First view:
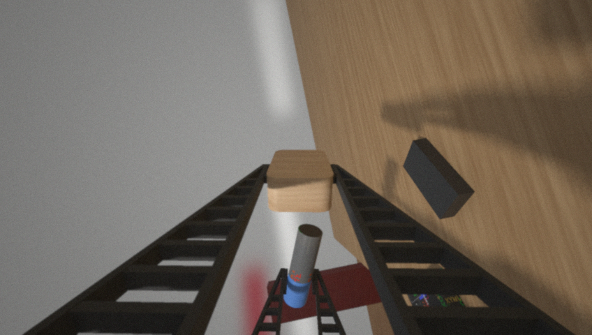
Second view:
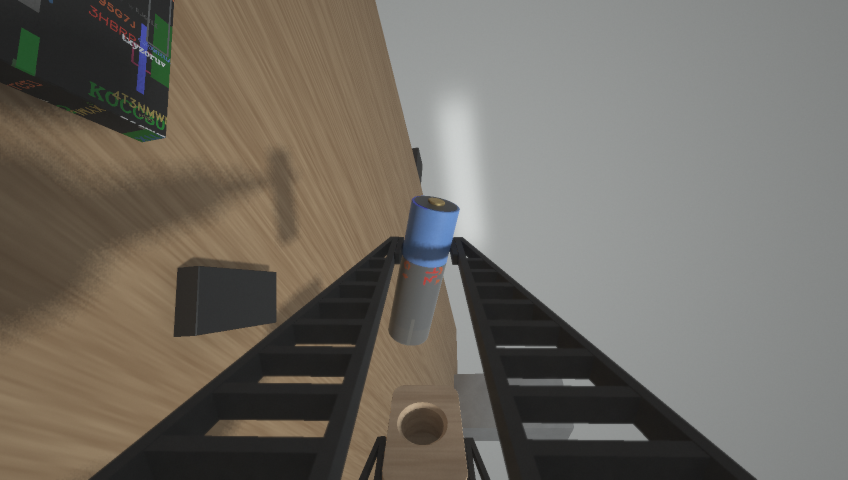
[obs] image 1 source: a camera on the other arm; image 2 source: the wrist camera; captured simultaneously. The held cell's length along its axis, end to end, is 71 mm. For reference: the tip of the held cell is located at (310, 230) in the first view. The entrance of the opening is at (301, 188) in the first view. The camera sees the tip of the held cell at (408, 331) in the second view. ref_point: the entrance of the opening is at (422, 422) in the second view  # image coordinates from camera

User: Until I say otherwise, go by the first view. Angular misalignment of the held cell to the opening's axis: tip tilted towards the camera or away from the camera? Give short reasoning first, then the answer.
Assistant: Tip at (310, 230)
50 mm back along its center line: (299, 279)
If it were straight, that would be at (309, 276)
The difference has a component of 4.7 px towards the camera
At about 0.9 px/mm, that's 4.7 / 0.9 = 5.2 mm
Its tail end leans asin(5.2 / 50) = 6° that way, so its tip points away from the camera
Answer: away

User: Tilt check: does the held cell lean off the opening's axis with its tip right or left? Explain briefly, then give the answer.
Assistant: Tip at (310, 230)
50 mm back along its center line: (299, 279)
If it were straight, that would be at (309, 276)
The difference has a component of 10.2 px left
At about 1.12 px/mm, that's 10.2 / 1.12 = 9.1 mm
Its tail end leans asin(9.1 / 50) = 10° that way, so its tip points right
Answer: right

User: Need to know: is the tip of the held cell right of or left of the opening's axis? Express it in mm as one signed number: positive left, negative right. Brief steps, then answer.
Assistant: Tip at (310, 230), opening at (301, 188)
Gap along the axis ≈ 44.8 mm
Pushed straight in, it lands at (311, 180)
Its miss has a component of 9.7 px right
Scale that way ≈ 1.37 px/mm
Offset = 9.7 / 1.37 = 7.1 mm
Answer: -7.1

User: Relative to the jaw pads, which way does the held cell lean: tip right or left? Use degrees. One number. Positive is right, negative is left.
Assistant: +11

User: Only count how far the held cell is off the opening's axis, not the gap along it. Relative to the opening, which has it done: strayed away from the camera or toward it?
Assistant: away

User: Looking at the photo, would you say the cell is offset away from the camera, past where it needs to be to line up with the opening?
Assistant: Yes
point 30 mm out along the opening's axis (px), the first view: (301, 224)
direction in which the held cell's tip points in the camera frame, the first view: [0.19, -0.95, -0.24]
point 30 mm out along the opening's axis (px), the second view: (422, 374)
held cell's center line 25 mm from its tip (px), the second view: (417, 291)
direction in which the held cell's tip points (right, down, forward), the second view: [-0.19, 0.90, 0.40]
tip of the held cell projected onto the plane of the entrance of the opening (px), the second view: (409, 400)
